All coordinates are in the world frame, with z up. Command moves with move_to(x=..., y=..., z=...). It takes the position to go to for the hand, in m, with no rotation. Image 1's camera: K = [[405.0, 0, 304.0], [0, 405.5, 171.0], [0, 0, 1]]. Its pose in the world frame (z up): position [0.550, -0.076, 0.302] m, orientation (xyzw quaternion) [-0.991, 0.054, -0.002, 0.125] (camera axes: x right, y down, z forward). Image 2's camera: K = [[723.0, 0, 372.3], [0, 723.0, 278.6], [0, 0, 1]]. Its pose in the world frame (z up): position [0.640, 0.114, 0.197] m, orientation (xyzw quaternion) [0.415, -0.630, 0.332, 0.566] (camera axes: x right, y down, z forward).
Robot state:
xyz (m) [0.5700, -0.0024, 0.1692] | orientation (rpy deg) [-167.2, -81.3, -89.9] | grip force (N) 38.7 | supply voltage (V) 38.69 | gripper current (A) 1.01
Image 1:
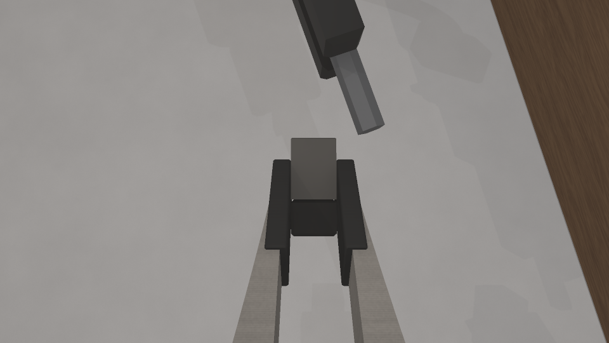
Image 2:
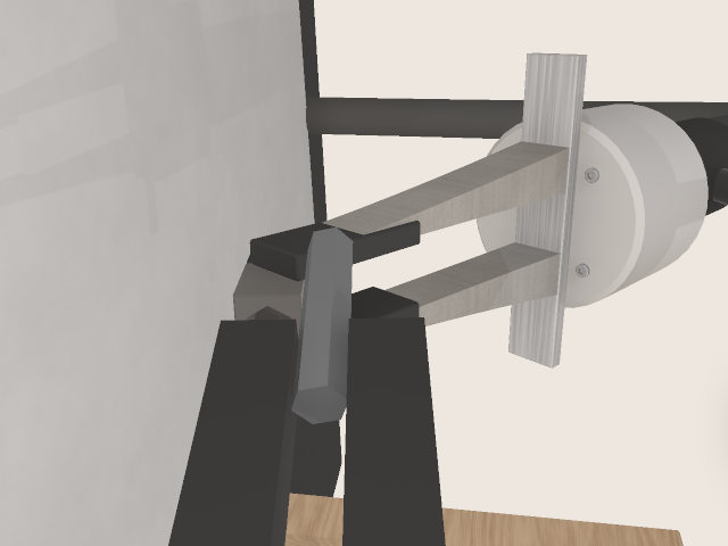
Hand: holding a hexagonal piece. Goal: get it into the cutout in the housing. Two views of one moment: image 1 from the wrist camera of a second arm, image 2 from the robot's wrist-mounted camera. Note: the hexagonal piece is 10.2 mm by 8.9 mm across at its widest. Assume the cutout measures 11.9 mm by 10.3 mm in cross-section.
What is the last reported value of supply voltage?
38.69 V
